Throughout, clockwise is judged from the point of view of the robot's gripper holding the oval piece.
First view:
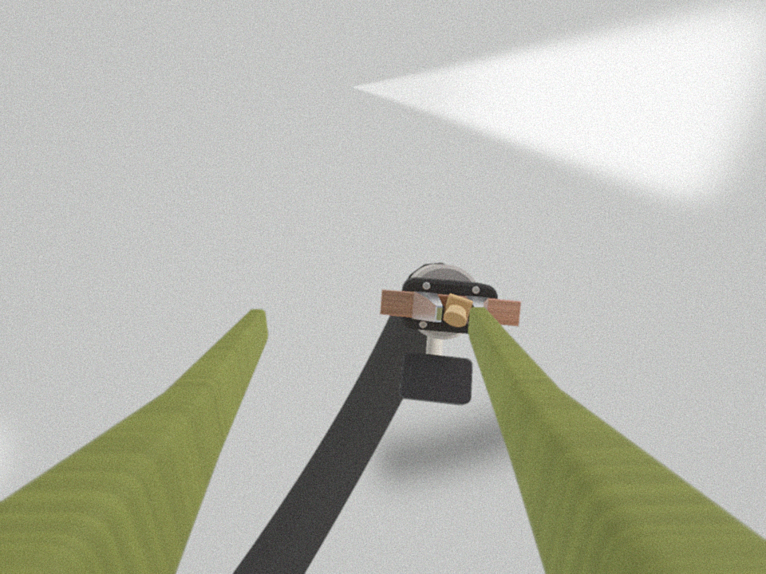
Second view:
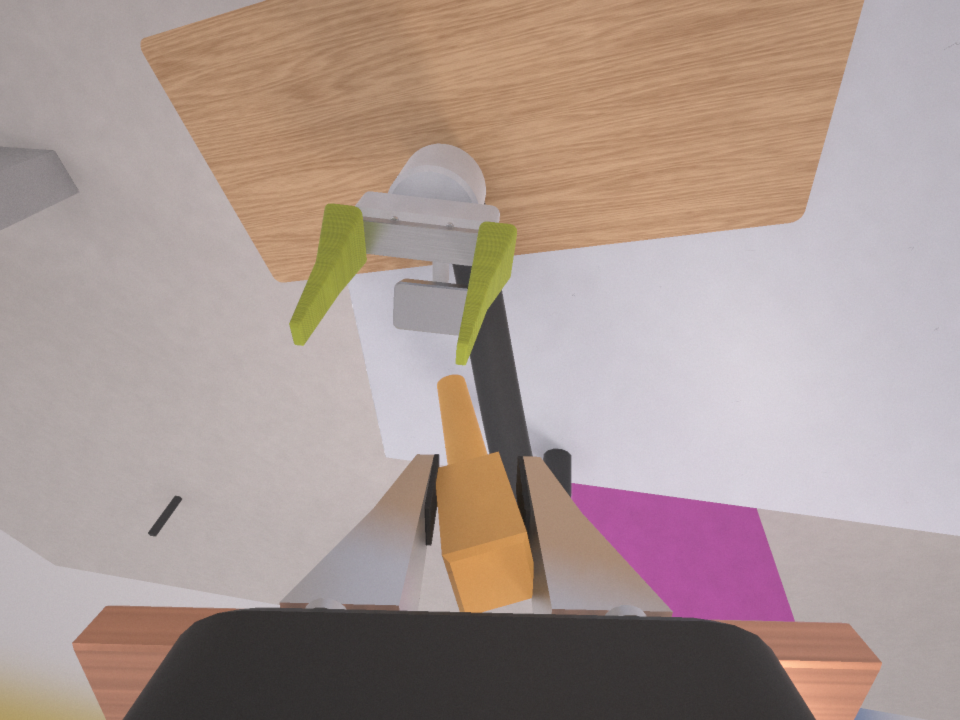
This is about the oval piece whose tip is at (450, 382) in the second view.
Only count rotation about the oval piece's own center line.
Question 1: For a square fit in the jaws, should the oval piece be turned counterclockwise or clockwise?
clockwise
